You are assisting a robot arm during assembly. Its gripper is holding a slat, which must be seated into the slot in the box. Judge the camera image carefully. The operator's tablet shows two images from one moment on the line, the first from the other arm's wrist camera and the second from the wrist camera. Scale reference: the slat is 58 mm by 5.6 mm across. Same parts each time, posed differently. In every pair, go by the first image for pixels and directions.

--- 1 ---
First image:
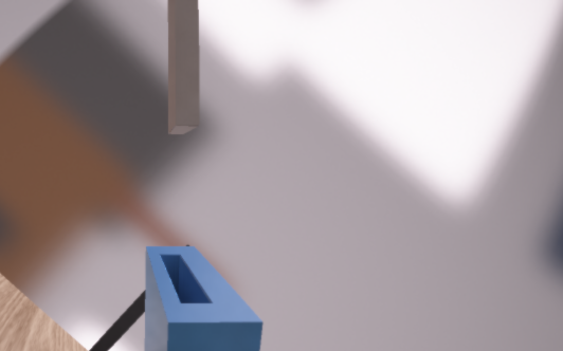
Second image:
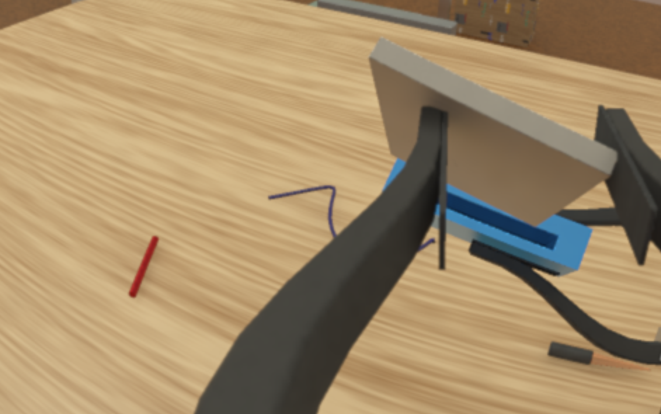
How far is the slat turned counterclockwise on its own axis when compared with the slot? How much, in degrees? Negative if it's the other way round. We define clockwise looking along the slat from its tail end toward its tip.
-4

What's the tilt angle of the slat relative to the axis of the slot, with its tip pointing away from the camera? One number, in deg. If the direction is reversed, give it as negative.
3

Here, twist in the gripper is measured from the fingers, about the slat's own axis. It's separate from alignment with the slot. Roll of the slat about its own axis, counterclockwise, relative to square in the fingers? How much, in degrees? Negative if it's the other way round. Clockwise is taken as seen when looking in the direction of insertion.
-26
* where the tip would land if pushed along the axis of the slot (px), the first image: (178, 264)

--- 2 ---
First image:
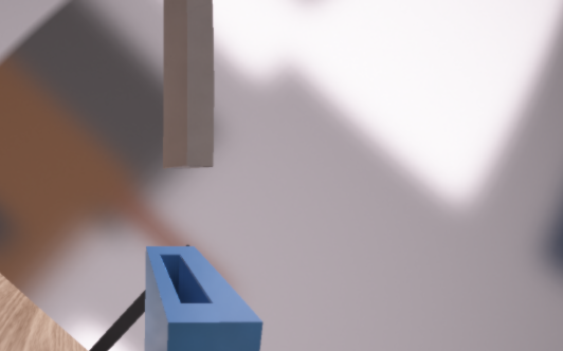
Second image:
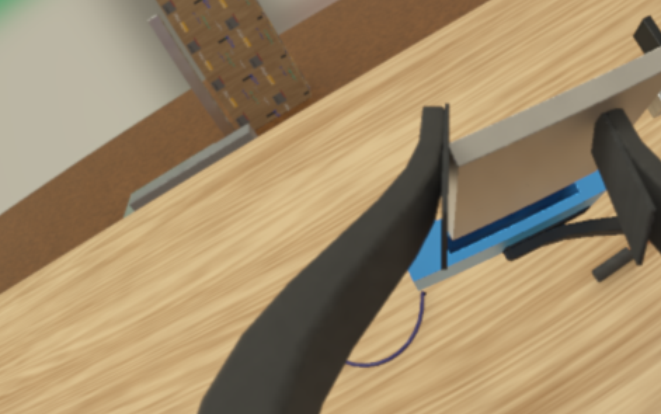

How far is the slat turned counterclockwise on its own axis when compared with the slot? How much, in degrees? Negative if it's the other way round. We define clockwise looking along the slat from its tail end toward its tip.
0

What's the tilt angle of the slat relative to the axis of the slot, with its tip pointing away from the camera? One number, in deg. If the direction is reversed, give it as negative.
0

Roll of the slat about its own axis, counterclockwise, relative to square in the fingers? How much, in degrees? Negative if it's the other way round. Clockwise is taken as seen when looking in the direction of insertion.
26
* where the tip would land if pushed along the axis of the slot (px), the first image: (180, 273)

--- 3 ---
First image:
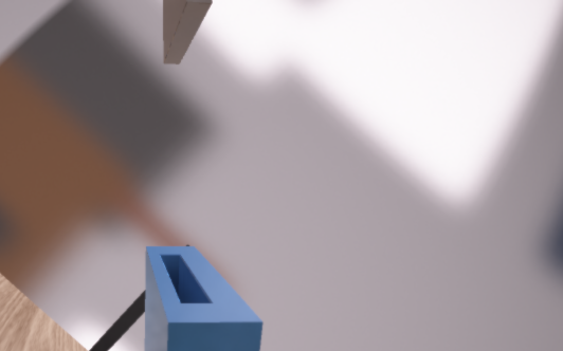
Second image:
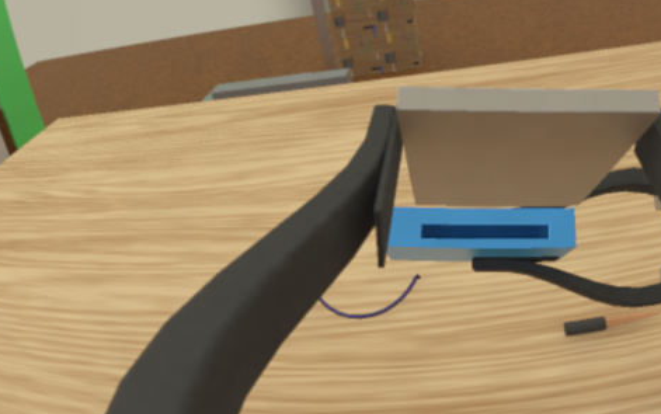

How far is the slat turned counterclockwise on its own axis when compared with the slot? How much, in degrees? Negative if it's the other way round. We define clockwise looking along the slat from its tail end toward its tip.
0

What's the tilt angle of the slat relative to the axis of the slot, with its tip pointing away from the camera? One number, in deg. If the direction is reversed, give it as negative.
0

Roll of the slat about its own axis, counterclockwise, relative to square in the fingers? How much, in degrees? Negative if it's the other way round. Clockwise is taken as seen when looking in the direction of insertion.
0
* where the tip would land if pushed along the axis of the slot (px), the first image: (180, 273)

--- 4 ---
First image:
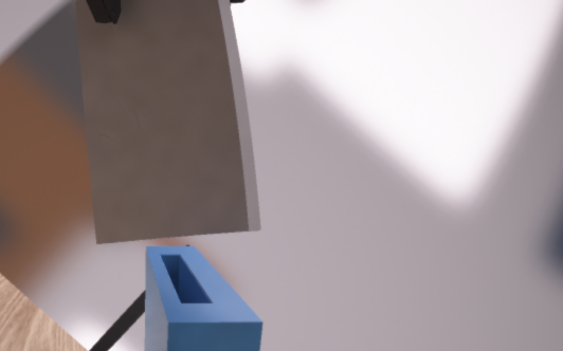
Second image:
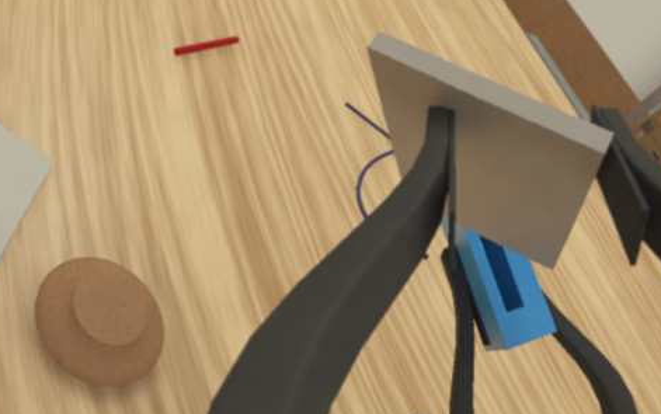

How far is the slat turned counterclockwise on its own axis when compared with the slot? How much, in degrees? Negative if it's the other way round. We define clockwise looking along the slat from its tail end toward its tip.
42

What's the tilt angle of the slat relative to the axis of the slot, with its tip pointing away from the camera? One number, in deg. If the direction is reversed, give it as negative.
-8

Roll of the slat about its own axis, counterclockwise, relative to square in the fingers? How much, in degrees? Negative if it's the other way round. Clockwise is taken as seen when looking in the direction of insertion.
-29
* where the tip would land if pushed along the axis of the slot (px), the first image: (166, 272)
